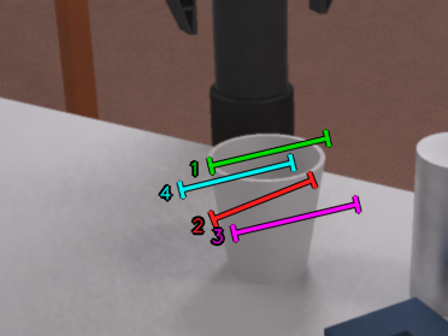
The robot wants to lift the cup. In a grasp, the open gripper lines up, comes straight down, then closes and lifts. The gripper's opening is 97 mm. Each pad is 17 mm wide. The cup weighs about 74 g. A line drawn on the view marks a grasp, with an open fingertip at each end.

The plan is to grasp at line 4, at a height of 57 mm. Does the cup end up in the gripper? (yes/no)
no
